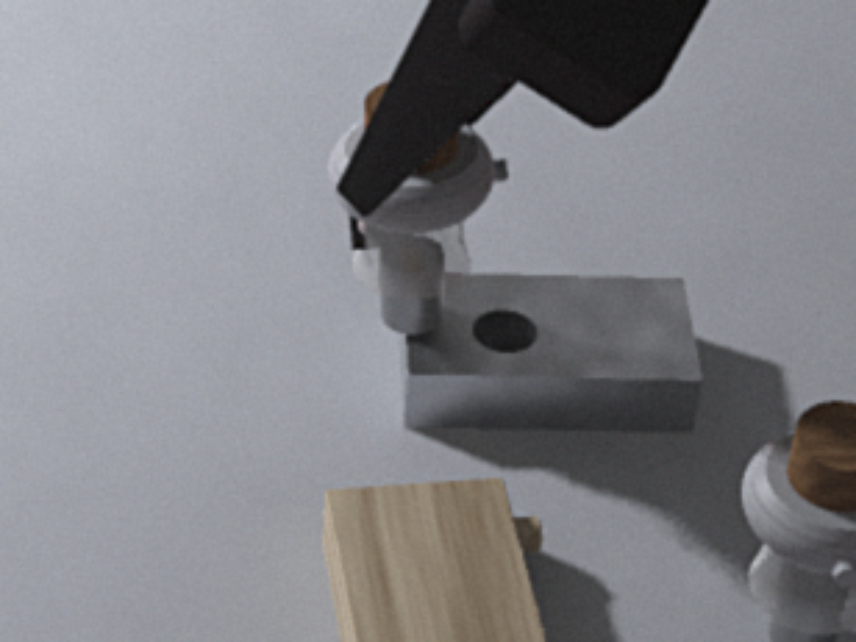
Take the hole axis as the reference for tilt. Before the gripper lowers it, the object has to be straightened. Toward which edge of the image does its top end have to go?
Right
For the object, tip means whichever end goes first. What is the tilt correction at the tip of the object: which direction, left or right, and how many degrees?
Left, 4°
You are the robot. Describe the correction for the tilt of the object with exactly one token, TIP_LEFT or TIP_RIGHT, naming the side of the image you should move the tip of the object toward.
TIP_LEFT
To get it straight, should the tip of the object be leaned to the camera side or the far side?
Lean it 2° to the far side.
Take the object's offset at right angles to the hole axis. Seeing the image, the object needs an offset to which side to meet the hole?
The right
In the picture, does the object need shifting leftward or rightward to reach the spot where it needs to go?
It needs shifting rightward.
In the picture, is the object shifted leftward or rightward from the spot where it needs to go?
It's shifted leftward.
